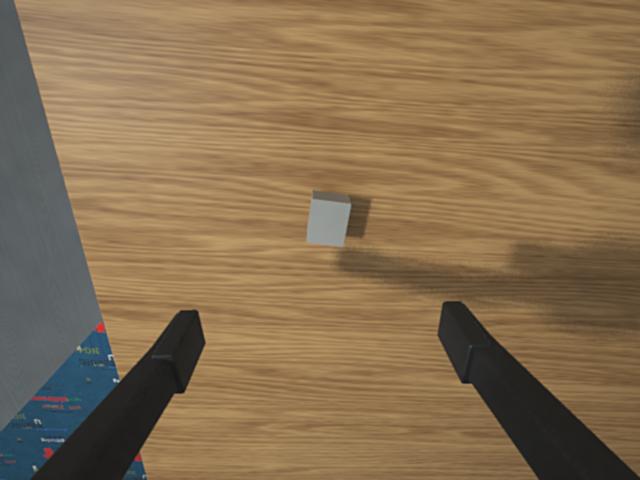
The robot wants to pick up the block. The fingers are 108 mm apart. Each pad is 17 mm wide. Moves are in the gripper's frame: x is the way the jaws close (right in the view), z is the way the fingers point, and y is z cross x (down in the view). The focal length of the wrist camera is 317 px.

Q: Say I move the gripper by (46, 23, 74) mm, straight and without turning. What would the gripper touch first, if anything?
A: Nothing
